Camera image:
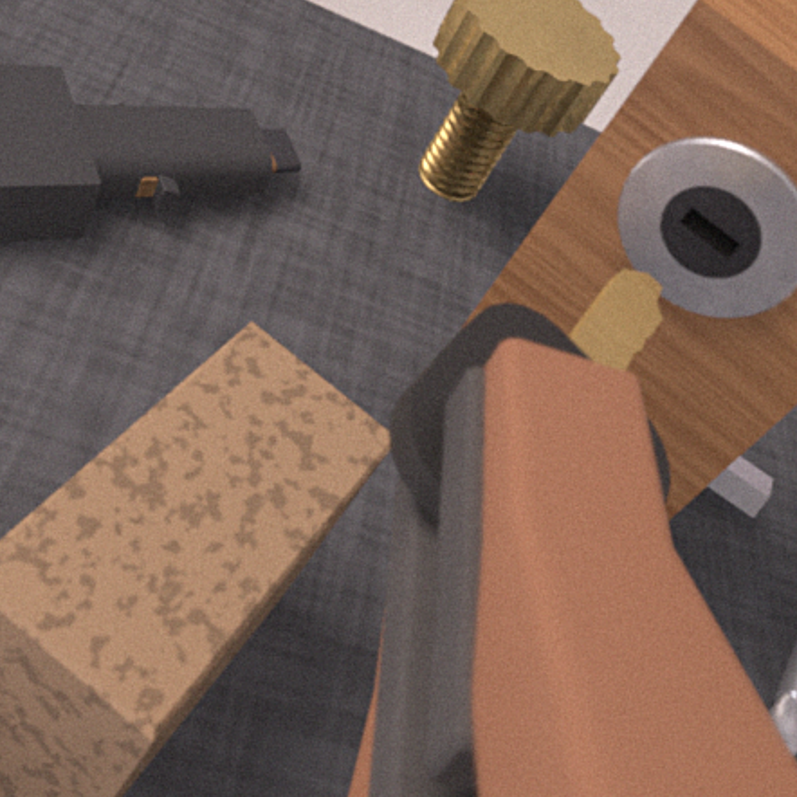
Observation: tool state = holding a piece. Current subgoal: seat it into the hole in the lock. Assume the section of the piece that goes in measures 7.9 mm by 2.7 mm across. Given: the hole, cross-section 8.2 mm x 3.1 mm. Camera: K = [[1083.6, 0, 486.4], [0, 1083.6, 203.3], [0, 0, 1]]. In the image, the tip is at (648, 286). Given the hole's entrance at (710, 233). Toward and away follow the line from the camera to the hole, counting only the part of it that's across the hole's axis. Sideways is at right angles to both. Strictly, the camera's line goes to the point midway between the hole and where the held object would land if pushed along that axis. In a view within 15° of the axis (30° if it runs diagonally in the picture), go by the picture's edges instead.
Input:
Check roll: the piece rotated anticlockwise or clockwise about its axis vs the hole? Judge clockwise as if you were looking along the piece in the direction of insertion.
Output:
Clockwise

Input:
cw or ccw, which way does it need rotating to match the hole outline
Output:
ccw

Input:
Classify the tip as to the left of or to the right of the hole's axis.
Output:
Left

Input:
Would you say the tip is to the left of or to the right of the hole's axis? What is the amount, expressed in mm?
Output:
Left, 2.8 mm

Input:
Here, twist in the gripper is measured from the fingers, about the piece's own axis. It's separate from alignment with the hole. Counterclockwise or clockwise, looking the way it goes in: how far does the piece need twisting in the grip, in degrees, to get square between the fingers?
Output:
counterclockwise, 12 degrees

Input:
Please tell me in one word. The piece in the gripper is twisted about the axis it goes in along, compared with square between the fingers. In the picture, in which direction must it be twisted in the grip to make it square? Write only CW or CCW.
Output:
CCW

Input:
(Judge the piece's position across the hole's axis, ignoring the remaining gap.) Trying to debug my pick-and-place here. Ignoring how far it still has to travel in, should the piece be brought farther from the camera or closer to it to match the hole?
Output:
Farther

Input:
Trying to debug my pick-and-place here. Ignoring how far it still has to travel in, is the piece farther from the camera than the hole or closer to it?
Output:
Closer
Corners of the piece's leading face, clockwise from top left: (634, 285), (648, 273), (662, 287), (647, 299)
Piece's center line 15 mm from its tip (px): (603, 352)
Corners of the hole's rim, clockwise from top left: (691, 206), (741, 244), (728, 259), (679, 221)
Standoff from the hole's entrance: 19.1 mm
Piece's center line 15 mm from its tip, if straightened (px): (603, 352)
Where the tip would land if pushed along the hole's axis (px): (694, 217)
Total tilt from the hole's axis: 0 degrees
